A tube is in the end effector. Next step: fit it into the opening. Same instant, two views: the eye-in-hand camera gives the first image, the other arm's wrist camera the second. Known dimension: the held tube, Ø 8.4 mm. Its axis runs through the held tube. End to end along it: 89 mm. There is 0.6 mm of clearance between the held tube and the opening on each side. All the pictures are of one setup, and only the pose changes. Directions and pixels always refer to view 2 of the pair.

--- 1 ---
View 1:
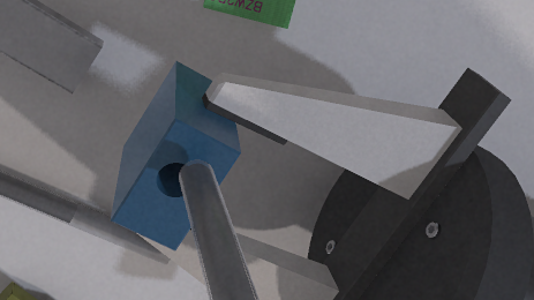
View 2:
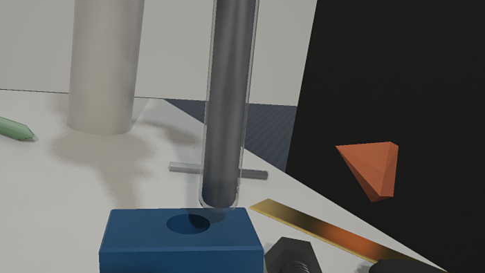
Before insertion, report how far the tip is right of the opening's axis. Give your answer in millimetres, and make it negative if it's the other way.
6
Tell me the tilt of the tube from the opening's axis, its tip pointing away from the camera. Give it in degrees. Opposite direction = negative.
5.4

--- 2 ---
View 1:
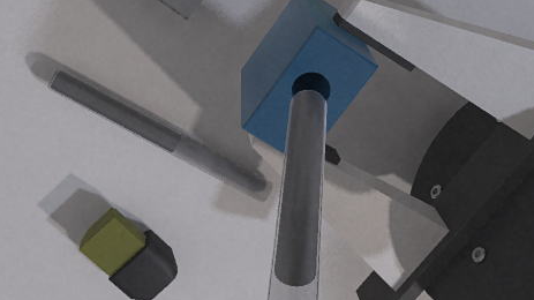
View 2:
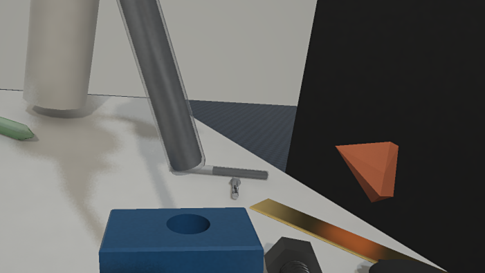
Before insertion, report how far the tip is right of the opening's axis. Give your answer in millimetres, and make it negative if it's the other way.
0
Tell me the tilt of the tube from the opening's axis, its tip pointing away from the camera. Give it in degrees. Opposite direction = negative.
2.2

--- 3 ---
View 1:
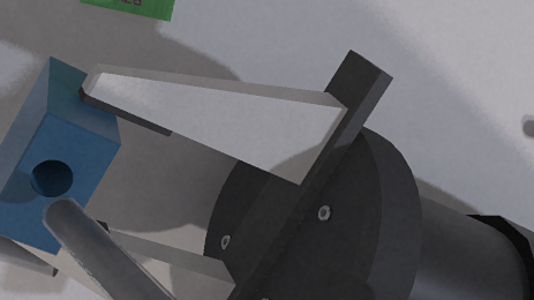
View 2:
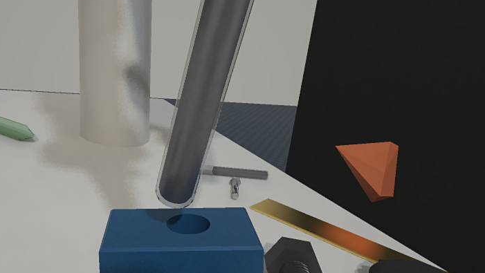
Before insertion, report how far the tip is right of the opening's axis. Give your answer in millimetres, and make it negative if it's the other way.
-3
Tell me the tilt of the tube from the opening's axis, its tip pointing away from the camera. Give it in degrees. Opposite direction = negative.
17.1

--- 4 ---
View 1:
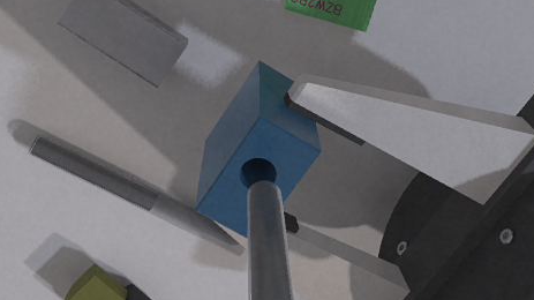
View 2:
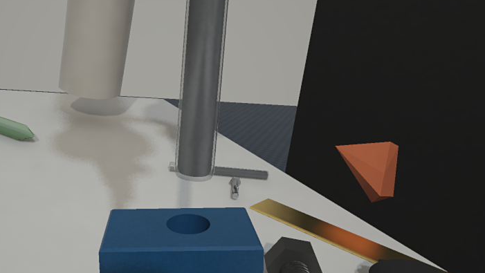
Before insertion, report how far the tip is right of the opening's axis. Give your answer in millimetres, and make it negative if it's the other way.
1
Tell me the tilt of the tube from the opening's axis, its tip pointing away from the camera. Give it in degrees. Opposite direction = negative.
-2.1

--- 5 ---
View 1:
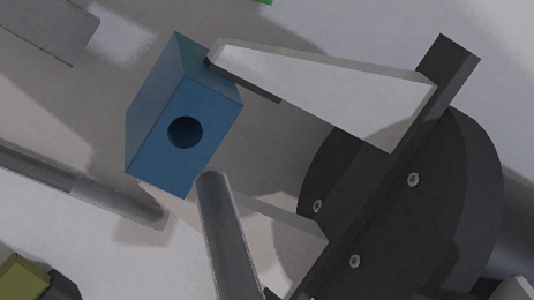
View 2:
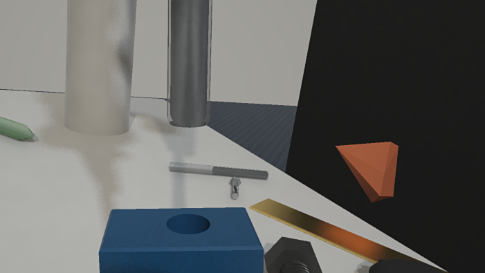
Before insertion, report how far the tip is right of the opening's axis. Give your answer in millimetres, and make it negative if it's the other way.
0
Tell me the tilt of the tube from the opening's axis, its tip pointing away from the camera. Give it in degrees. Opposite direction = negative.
-0.1
